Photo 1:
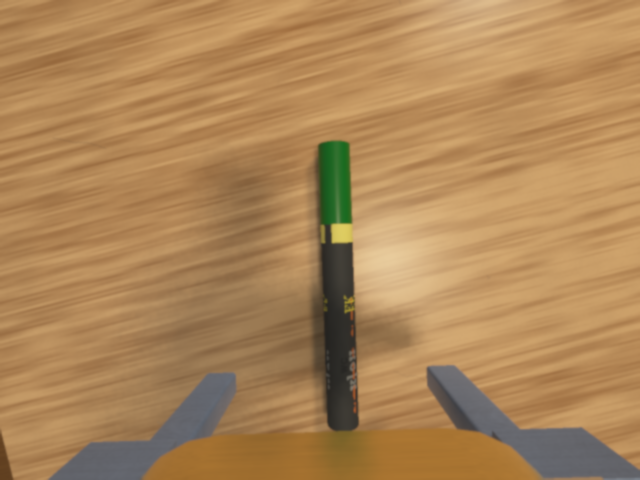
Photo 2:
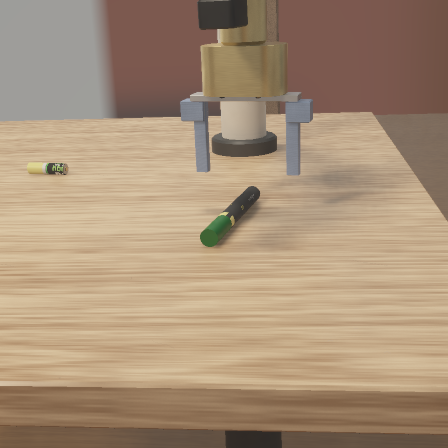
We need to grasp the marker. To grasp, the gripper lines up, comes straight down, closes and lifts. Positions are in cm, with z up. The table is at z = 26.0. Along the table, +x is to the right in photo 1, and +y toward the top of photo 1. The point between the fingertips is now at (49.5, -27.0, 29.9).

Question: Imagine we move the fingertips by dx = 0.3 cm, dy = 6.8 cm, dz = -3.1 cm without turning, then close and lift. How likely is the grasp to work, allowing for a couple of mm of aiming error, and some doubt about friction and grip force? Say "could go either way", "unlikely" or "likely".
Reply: likely

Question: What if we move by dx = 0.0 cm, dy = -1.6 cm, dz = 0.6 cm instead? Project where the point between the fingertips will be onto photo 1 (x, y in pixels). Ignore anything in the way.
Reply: (331, 427)

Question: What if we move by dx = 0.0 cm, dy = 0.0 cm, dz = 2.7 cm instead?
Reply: (332, 414)

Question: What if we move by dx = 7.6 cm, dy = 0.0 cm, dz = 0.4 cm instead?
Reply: (523, 385)

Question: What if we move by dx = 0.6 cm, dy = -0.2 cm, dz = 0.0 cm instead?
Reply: (345, 383)
